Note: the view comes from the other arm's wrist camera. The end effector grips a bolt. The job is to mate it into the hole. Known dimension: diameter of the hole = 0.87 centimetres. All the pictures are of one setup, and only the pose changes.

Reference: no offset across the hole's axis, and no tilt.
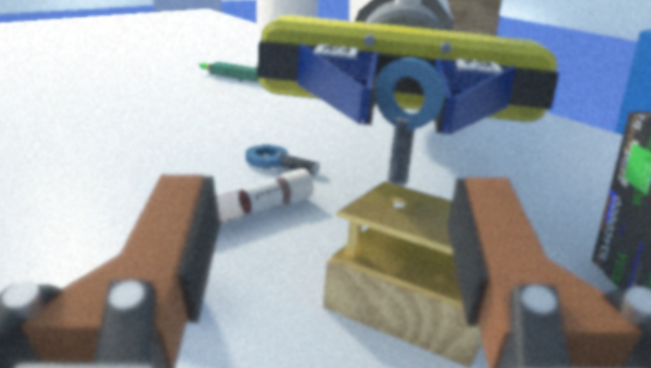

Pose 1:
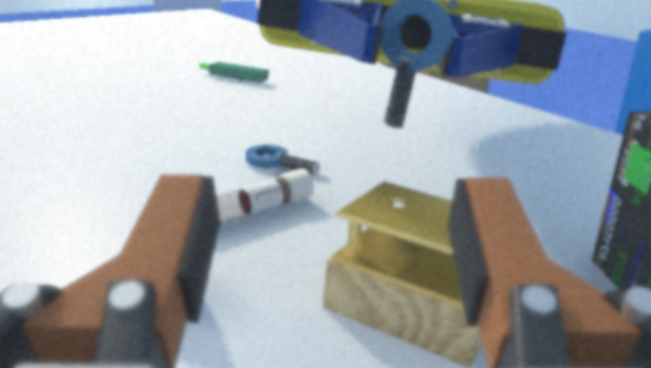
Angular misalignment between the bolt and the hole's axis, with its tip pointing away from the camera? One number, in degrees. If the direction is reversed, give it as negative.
0

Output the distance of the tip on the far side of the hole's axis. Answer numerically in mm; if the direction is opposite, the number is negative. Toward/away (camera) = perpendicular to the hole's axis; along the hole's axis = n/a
0.3
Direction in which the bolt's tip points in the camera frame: [-0.20, 0.92, 0.33]

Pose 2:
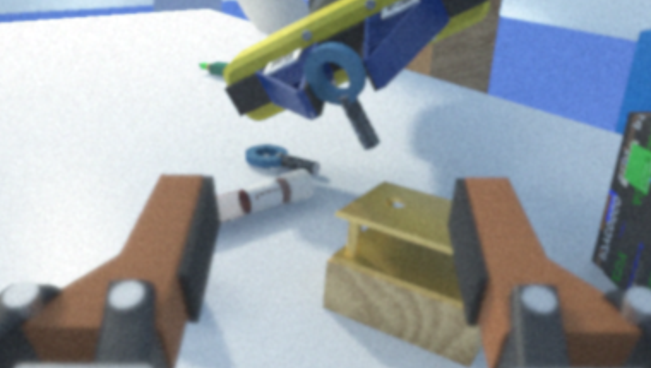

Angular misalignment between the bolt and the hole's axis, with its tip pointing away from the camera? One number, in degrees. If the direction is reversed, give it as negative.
8

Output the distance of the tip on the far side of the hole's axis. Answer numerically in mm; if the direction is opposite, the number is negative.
23.7
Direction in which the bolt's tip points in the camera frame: [0.45, 0.83, 0.34]

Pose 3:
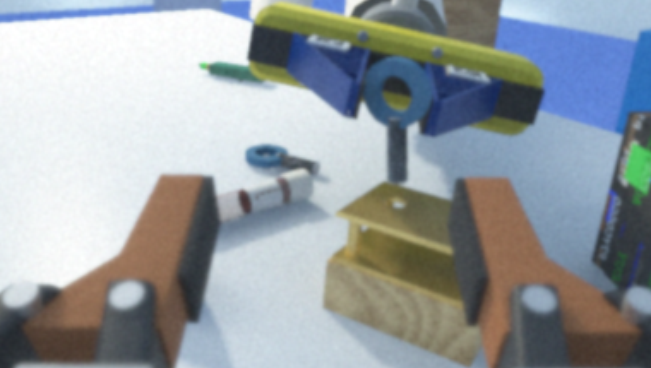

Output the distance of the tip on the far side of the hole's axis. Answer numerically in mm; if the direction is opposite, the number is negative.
1.3
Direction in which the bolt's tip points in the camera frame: [0.04, 0.95, 0.31]

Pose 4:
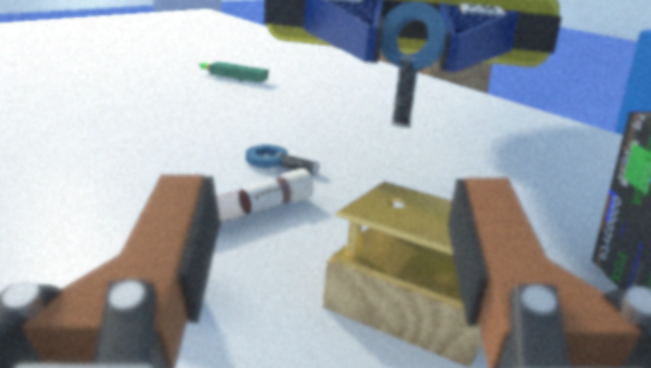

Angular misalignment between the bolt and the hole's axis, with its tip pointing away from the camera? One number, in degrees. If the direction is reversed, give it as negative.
-20

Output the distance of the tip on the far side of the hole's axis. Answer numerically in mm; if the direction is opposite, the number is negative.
2.7
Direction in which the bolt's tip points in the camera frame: [-0.13, 0.99, -0.02]

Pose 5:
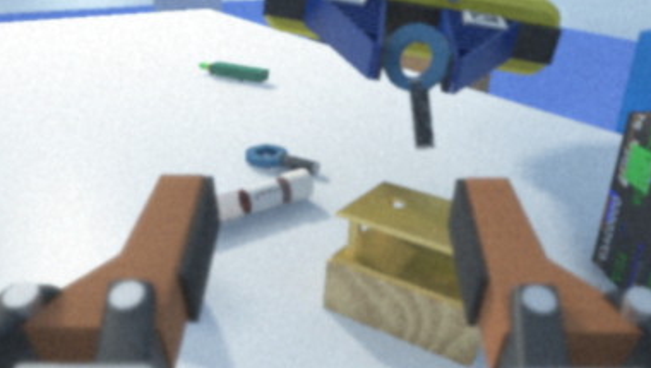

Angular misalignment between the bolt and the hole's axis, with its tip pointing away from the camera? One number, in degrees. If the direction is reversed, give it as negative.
-23
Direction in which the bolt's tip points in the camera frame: [0.09, 0.99, -0.10]

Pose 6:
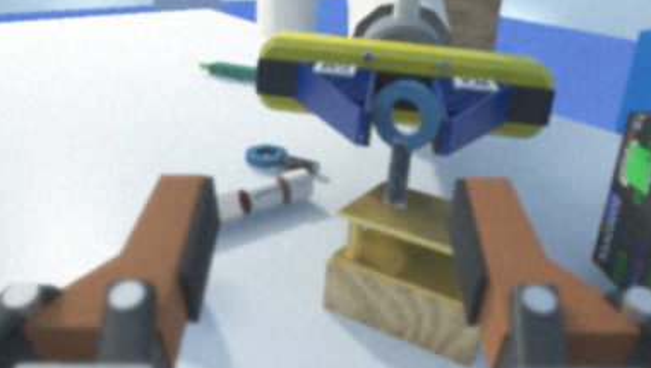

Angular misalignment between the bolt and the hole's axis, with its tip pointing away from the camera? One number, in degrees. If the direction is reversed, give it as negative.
0

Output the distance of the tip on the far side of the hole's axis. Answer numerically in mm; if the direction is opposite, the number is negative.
-0.1
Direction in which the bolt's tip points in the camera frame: [-0.09, 0.94, 0.32]

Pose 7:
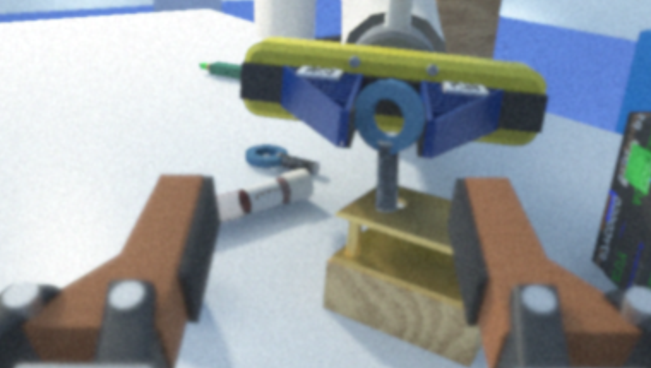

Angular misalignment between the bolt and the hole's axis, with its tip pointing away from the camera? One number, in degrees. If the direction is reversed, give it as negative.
-3

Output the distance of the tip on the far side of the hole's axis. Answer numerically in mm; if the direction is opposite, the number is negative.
-11.0
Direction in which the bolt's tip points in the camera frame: [0.00, 0.97, 0.25]
